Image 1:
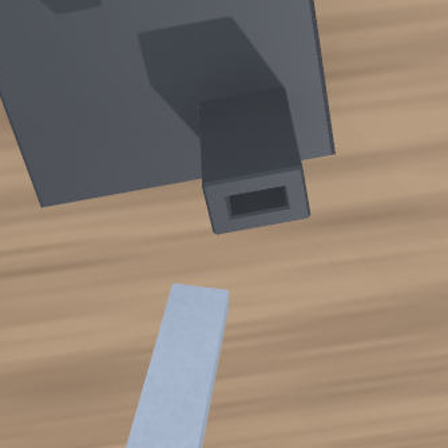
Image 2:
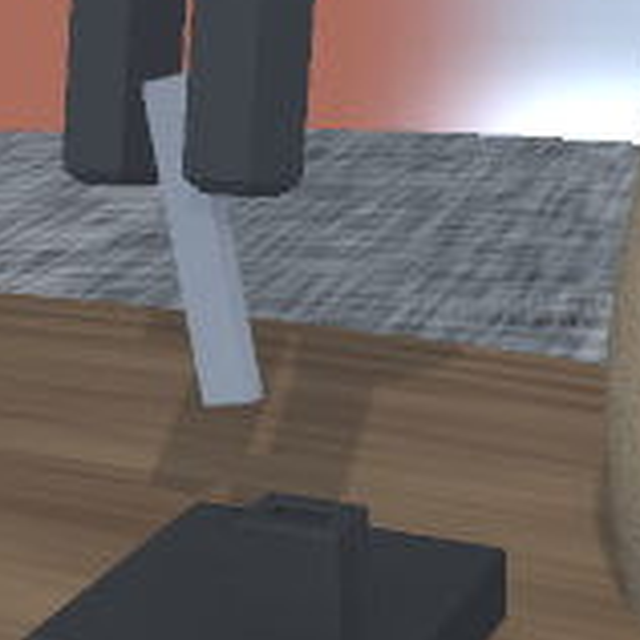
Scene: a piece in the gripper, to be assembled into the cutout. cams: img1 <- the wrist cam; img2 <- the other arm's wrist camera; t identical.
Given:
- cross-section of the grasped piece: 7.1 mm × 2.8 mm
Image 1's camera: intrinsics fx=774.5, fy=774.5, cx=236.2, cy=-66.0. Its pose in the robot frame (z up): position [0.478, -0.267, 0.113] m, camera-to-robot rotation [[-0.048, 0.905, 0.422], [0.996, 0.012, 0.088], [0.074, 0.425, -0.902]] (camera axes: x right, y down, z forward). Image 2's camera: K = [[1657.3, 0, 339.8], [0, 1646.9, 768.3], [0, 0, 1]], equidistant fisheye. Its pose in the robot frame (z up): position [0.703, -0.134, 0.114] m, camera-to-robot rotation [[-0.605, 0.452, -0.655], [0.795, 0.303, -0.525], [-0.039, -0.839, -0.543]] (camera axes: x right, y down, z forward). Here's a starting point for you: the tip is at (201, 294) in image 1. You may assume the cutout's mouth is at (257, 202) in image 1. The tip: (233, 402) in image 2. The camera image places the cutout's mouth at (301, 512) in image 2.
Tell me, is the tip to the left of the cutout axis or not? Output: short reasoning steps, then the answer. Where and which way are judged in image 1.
Tip at (201, 294), cutout at (257, 202)
Gap along the axis ≈ 13.6 mm
Pushed straight in, it lands at (197, 213)
Its miss has a component of 60.3 px to the left
Scale that way ≈ 7.07 px/mm
Offset = 60.3 / 7.07 = 8.5 mm
Answer: yes

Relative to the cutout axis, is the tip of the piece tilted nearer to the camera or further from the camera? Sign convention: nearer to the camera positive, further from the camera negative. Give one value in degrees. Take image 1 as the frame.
-5

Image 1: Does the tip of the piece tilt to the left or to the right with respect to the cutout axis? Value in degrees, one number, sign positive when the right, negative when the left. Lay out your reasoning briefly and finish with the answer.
Tip at (201, 294)
10 mm back along its center line: (184, 362)
If it were straight, that would be at (203, 368)
The difference has a component of 18.5 px to the left
At about 8.81 px/mm, that's 18.5 / 8.81 = 2.1 mm
Its back end leans asin(2.1 / 10) = 12° that way, so its tip points to the right
Answer: 12

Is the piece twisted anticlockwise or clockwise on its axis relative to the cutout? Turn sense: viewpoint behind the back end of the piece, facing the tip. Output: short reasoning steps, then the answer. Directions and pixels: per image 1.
Across its tip, its midline runs from (173, 290) to (229, 297)
Matched to the cutout, that would run from (173, 294) to (228, 293)
So it's rolled about 10° clockwise
Answer: clockwise

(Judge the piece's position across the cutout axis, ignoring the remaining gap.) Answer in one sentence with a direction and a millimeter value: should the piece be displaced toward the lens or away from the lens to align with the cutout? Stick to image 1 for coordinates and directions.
It should be displaced 0.8 mm toward the lens.

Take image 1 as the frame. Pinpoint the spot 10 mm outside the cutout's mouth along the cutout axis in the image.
(265, 259)

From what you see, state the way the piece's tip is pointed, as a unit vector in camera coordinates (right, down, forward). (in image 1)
[0.14, -0.35, 0.93]

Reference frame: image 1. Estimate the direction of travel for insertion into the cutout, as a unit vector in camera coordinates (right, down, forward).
[-0.07, -0.42, 0.90]

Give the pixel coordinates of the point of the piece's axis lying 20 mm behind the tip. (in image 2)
(202, 243)

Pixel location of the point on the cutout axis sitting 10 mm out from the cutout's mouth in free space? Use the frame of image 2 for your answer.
(297, 437)

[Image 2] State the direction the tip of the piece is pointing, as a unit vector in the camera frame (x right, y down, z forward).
[0.17, 0.91, 0.37]

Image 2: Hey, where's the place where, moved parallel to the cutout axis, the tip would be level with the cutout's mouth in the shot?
(240, 502)

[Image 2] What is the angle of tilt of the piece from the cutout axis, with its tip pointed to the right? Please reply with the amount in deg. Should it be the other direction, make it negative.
7

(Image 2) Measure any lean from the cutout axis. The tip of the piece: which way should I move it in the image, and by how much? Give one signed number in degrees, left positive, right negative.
7°

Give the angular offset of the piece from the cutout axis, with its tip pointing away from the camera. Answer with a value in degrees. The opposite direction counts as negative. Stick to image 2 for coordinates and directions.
-11

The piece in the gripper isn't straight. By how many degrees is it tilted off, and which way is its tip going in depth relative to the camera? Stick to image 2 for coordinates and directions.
11°, tip toward the camera
